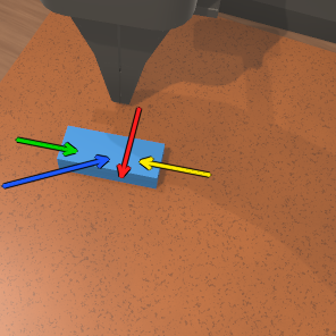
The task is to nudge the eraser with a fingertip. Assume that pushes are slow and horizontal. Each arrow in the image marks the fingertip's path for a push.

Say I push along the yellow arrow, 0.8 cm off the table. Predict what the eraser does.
It slides along with almost no turn.
